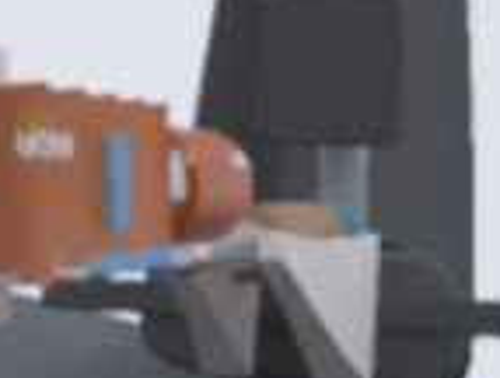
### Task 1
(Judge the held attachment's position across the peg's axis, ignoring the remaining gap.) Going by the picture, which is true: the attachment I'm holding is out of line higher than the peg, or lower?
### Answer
higher
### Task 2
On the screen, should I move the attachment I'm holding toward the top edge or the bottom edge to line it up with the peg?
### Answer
bottom
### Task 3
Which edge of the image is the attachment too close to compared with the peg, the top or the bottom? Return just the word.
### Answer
top
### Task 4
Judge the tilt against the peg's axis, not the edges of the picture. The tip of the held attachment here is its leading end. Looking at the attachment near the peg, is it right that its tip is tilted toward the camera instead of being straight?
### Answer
No
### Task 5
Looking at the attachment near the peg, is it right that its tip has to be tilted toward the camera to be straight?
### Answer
Yes
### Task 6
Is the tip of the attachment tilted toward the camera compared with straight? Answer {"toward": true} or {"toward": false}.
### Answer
{"toward": false}
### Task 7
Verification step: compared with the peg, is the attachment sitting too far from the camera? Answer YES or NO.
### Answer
NO
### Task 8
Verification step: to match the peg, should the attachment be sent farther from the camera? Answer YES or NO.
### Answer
YES
